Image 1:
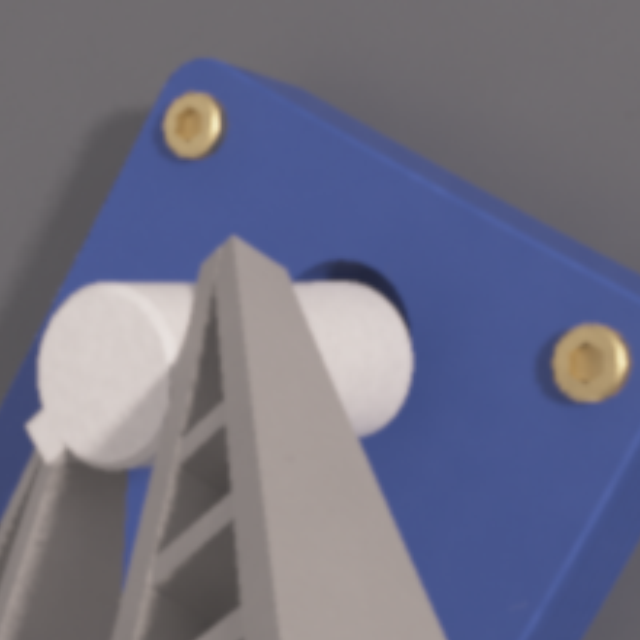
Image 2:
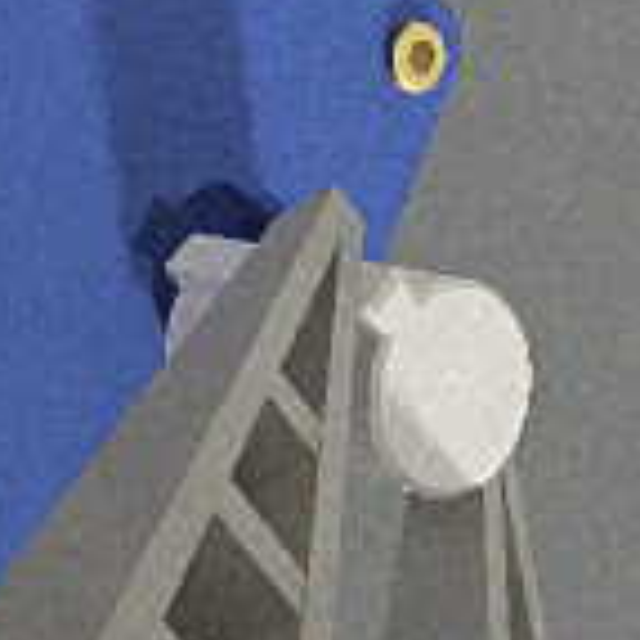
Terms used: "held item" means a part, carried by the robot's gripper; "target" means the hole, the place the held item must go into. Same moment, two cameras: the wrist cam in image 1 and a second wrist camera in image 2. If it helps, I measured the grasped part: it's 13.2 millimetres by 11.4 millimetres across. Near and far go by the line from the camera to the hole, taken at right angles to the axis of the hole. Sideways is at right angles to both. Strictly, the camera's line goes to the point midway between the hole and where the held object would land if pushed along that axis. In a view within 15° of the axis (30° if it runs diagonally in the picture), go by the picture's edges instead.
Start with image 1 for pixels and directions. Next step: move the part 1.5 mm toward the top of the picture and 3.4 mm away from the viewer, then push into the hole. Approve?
Not yet. Tilt the part's back end 5° toward the top of the picture and 3° toward the viewer, pivoting on its tip. Twist it 22° anticlockwise, as seen from its back end. Then make that move, and push it straight in.
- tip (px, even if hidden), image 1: (346, 360)
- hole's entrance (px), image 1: (337, 339)
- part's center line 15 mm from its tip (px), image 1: (215, 370)
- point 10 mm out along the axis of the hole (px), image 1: (264, 332)
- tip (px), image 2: (238, 330)
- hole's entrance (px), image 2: (226, 266)
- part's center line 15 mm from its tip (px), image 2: (355, 361)
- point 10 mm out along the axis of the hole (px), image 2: (308, 288)
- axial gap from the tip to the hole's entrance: 4.3 mm
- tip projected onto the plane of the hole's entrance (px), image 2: (204, 319)
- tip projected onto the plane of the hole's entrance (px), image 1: (376, 362)

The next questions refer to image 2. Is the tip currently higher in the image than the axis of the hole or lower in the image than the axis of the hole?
lower

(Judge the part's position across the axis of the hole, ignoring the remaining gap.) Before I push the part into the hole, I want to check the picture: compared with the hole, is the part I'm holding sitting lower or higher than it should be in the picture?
lower
